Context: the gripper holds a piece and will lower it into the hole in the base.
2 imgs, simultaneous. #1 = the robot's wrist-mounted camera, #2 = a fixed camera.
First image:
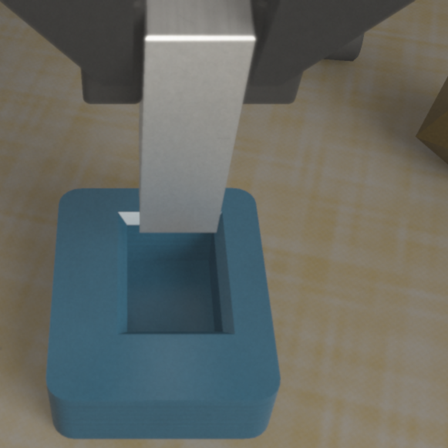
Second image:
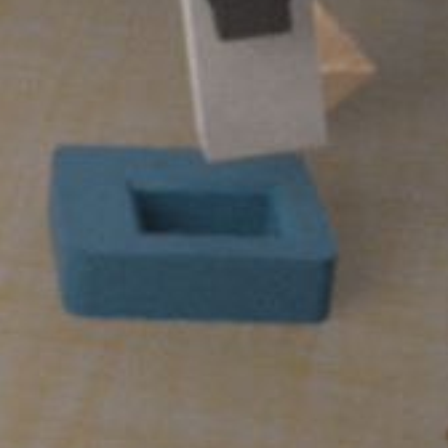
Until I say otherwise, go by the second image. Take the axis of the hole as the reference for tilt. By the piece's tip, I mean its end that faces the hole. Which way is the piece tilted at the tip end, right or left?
Right
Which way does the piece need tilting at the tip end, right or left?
Left
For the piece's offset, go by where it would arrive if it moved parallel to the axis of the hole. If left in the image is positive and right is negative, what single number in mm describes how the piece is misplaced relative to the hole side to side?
-8.6 mm
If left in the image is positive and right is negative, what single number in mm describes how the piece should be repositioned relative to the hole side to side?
+8.6 mm
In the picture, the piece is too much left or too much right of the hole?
Too much right
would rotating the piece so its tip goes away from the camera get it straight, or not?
no
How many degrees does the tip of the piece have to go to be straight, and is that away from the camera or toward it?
3°, toward the camera
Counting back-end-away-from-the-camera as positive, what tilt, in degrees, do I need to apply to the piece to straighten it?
3 degrees
